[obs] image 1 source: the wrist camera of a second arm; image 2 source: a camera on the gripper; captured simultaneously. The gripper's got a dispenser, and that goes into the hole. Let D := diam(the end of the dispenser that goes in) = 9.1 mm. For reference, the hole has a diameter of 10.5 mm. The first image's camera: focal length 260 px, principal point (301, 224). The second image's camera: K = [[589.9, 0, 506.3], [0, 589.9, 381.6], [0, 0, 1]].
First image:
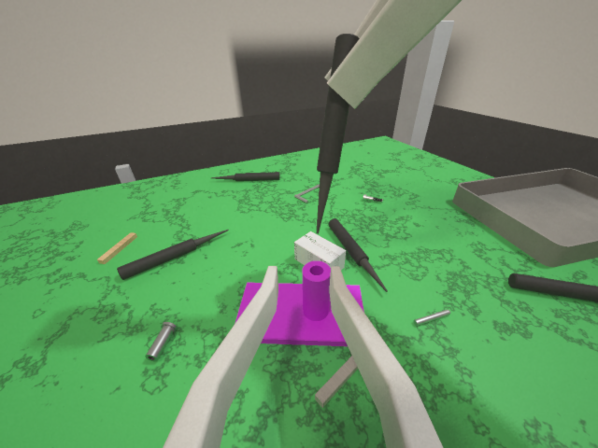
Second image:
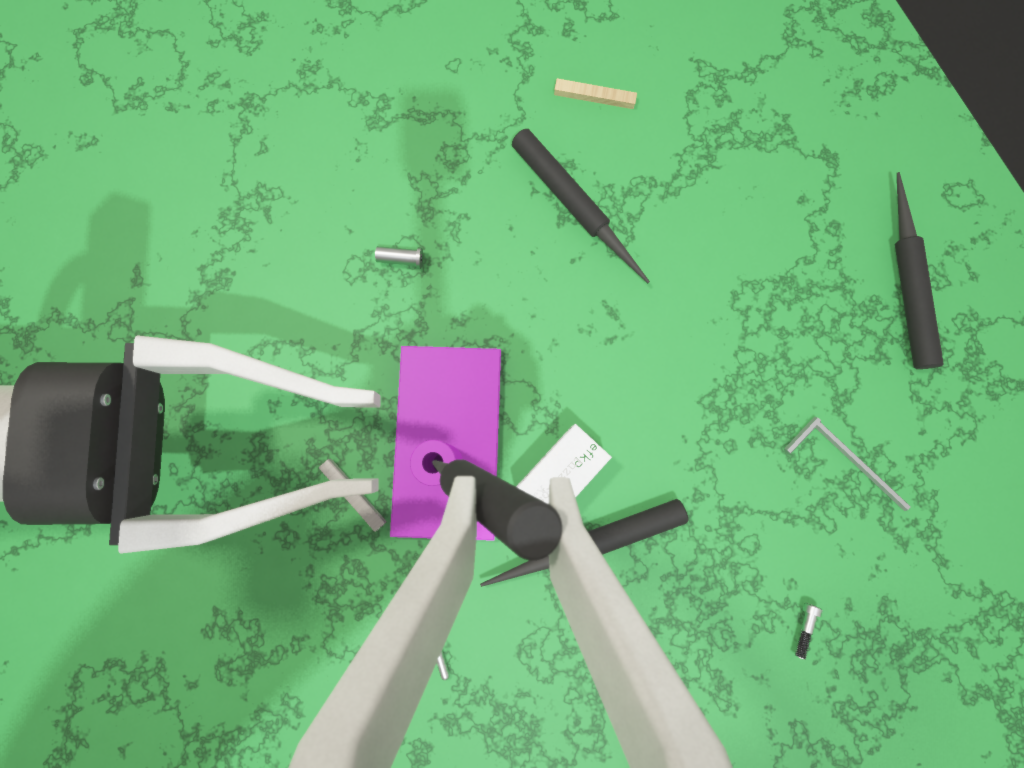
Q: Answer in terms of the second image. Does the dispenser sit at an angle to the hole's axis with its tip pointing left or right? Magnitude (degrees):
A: left, 19°
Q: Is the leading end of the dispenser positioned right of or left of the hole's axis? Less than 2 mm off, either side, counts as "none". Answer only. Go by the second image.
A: right
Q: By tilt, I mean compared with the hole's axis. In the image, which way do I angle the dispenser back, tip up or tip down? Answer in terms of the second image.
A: Tip down
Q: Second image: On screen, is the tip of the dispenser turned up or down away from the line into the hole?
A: up
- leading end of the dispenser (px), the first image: (317, 233)
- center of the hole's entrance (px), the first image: (316, 270)
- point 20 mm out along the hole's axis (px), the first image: (317, 250)
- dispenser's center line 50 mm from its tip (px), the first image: (328, 160)
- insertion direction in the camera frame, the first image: [0.02, 0.82, 0.57]
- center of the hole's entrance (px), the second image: (432, 462)
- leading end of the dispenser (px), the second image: (434, 462)
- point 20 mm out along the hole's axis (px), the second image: (427, 462)
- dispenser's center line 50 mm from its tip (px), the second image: (463, 482)
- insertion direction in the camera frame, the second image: [0.00, 0.14, 0.99]
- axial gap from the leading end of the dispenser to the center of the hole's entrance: 31 mm
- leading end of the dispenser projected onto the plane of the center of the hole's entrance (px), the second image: (442, 462)
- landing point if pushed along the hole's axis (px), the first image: (316, 266)
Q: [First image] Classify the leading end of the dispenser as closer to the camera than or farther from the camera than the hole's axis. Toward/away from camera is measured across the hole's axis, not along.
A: farther
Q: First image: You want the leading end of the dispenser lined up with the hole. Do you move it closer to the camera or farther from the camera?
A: closer
